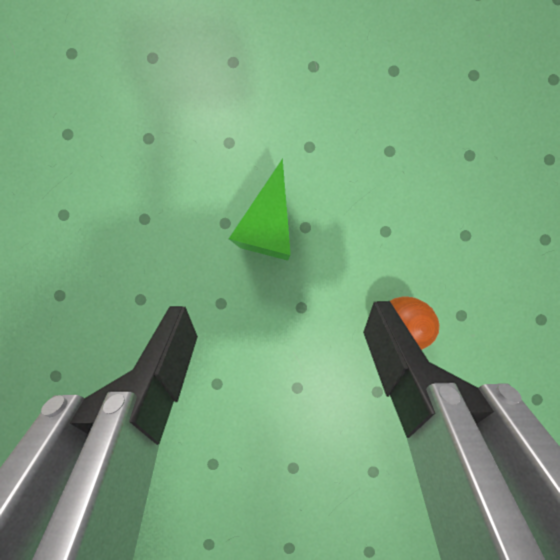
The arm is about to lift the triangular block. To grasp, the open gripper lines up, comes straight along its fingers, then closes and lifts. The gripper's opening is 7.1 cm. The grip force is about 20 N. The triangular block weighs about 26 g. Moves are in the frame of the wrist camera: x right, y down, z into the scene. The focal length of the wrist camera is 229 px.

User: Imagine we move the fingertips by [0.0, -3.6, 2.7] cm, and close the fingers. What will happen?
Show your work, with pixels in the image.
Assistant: Open fingertips: [212, 242] and [348, 239]
Their height above the table: 3.7 cm
Way in: clear.
The fingers overlap it by 0.3 cm from their tips.
They meet a corner or a slope.
That's too steep for friction to hold.
Answer: It slips out of the fingers as they lift.
